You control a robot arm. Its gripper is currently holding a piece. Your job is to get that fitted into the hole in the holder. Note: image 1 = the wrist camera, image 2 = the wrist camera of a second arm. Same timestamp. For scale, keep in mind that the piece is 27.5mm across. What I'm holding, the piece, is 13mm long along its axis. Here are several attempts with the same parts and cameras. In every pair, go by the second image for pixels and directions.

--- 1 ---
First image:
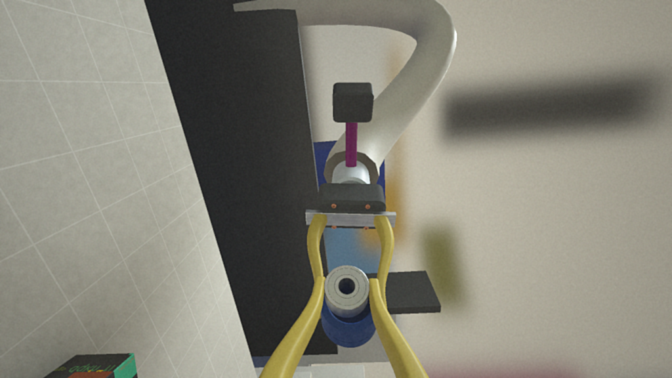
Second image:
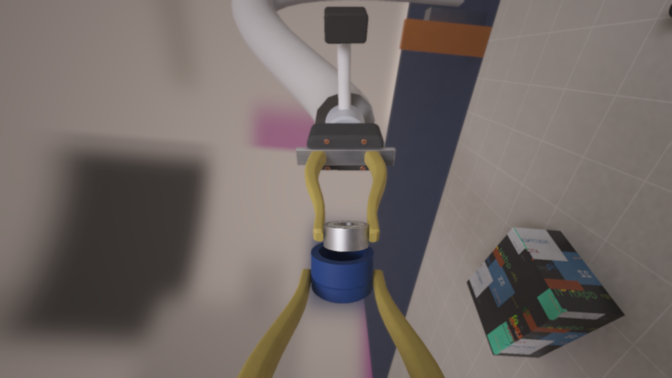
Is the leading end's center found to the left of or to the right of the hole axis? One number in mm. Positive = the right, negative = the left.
2.4

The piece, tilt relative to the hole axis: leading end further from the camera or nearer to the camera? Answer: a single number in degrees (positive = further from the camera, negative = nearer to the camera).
-7

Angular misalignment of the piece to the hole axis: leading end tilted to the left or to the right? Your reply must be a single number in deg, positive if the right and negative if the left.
1

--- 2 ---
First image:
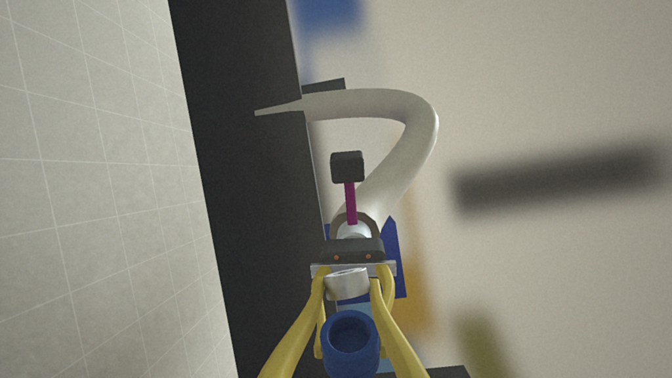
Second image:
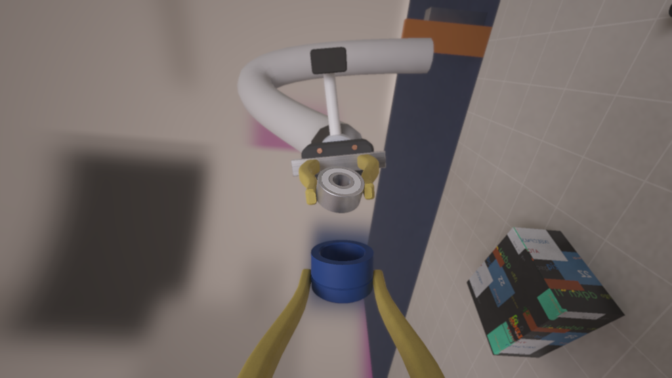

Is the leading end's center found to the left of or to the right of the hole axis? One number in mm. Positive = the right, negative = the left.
-2.7

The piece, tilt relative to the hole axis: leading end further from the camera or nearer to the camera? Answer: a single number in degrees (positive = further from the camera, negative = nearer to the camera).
32

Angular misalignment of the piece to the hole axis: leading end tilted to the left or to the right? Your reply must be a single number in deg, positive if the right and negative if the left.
-9

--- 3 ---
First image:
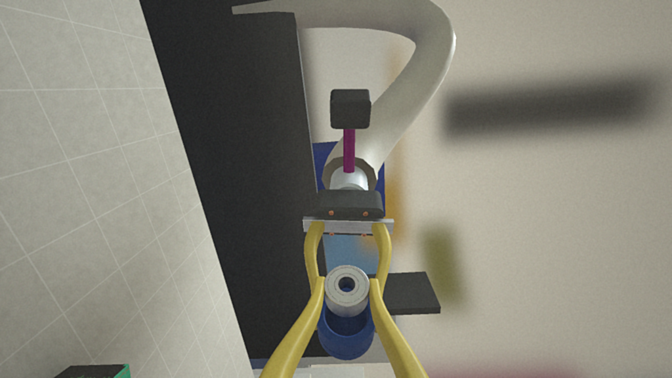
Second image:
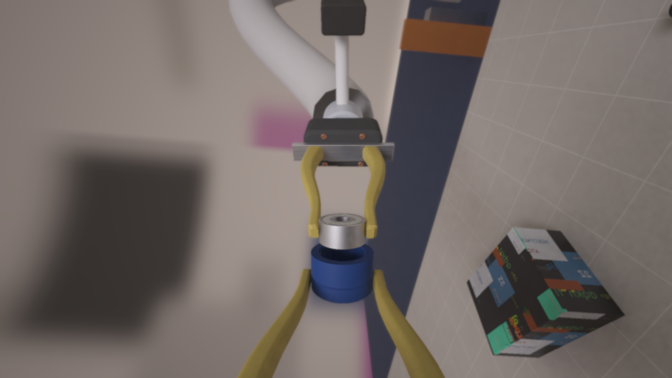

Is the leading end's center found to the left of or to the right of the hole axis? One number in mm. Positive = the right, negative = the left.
0.1

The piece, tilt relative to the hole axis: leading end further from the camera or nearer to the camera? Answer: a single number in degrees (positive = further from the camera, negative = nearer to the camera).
0

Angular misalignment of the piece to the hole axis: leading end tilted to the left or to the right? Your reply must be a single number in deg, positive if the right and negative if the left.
0

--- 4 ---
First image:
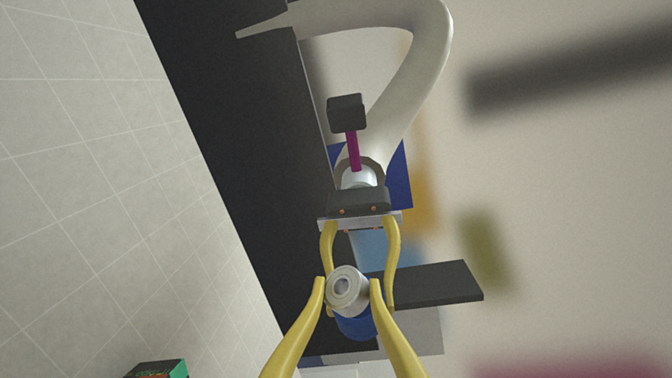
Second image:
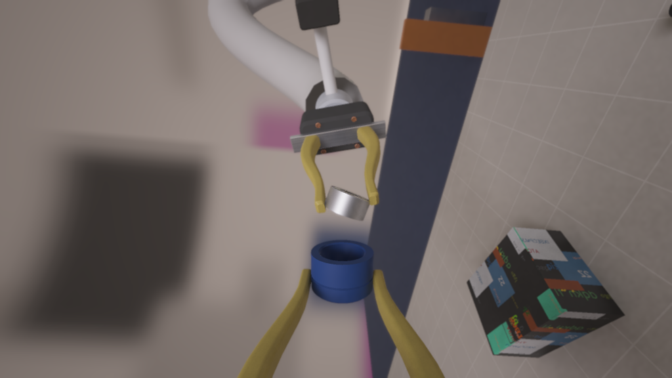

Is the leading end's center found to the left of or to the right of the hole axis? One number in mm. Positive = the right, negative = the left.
0.7

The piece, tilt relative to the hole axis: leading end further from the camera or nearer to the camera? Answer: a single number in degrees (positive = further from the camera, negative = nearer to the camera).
-5

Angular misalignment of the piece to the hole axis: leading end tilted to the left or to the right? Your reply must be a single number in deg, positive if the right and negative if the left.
-21

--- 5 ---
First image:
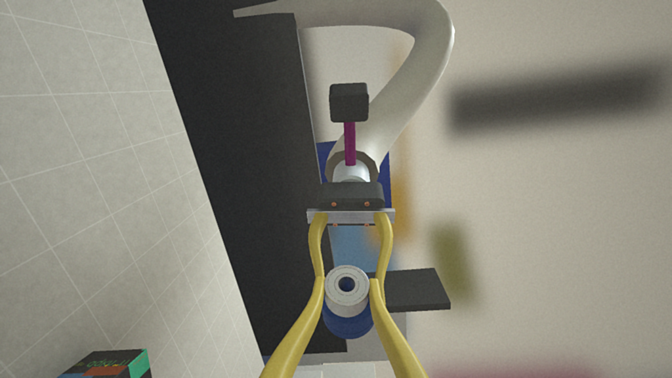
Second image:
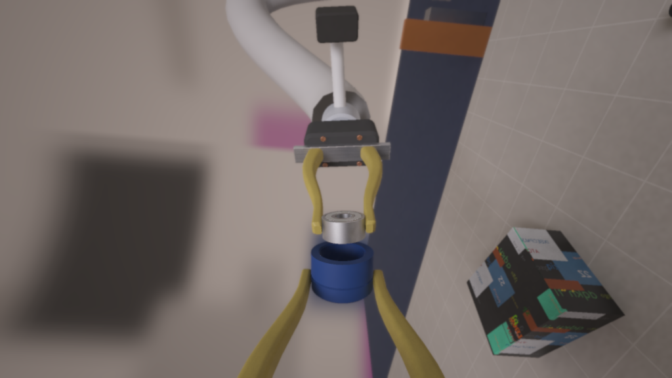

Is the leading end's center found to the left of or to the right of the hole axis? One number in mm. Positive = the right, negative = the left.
1.1

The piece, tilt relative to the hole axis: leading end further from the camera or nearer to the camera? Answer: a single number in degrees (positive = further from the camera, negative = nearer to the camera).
0

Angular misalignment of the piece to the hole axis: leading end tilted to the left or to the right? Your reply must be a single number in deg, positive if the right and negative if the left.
2
